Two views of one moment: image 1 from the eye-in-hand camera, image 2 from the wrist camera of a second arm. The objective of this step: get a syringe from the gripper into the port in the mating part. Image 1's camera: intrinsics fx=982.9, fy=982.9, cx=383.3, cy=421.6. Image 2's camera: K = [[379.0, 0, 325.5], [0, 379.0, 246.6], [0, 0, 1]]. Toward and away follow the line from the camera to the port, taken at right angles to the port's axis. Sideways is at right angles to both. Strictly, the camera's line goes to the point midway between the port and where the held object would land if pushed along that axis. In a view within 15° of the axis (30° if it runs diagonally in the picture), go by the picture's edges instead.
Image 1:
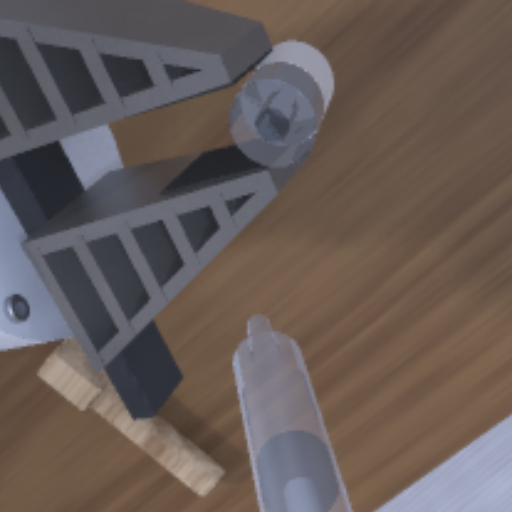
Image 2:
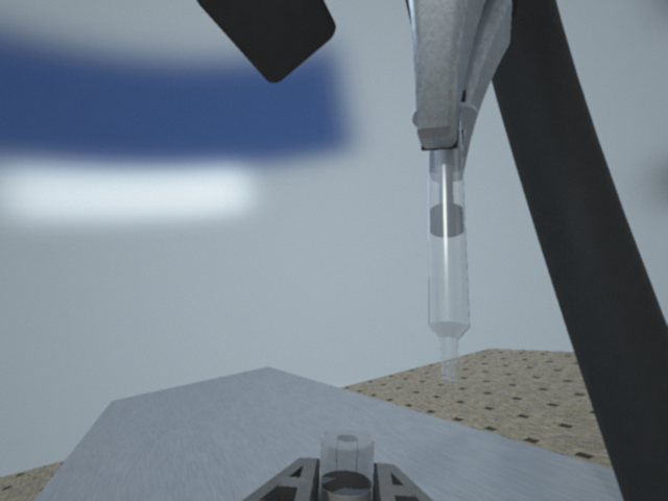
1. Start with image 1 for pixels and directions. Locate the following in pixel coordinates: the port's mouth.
(272, 125)
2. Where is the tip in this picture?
(258, 325)
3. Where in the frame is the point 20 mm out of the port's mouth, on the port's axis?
(248, 171)
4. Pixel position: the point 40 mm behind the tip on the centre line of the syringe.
(296, 474)
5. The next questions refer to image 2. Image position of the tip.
(450, 380)
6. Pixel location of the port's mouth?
(347, 438)
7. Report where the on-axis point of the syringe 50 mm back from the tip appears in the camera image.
(445, 190)
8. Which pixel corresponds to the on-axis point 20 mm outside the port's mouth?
(350, 355)
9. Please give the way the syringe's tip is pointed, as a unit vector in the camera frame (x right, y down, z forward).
[-0.11, 0.91, -0.39]
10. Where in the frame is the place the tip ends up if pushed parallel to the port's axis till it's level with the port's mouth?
(450, 460)
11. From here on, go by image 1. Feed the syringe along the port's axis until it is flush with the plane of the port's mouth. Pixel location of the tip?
(276, 275)
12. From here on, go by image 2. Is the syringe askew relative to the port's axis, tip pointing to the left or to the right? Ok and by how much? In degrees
left, 1°
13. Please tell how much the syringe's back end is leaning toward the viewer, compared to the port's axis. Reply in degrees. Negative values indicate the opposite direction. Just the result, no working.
-16
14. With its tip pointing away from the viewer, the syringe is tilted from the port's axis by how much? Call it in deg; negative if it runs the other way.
-16
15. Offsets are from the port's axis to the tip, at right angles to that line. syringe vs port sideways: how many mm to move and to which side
23 mm, left
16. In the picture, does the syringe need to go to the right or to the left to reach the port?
It needs to go to the left.
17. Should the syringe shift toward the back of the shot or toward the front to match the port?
Toward the back
